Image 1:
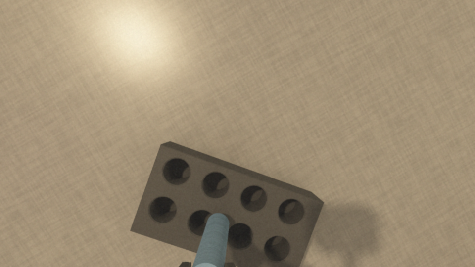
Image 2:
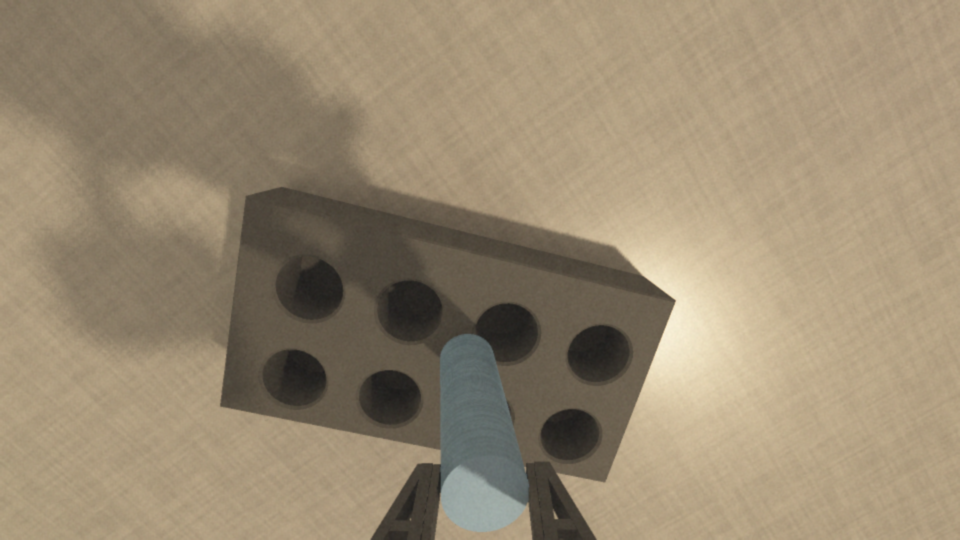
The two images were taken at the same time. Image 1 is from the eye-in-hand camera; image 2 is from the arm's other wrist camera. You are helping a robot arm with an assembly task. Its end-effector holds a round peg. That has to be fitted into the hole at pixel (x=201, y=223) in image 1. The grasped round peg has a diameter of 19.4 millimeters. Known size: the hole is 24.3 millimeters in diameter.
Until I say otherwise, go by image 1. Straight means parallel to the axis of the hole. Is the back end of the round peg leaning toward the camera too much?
No
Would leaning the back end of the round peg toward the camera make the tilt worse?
No
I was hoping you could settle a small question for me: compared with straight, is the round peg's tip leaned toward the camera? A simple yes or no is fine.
Yes
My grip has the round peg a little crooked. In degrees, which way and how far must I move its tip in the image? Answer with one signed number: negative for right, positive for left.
2.9°
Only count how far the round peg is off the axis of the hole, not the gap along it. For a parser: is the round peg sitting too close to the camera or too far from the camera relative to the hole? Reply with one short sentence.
It is too close to the camera.
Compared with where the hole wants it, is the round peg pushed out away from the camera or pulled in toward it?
Pulled in
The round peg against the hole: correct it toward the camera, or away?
away
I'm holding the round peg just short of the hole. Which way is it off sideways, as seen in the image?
Right.
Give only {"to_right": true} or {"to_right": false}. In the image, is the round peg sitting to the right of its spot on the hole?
{"to_right": true}
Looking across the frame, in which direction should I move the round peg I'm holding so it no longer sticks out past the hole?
To the left.
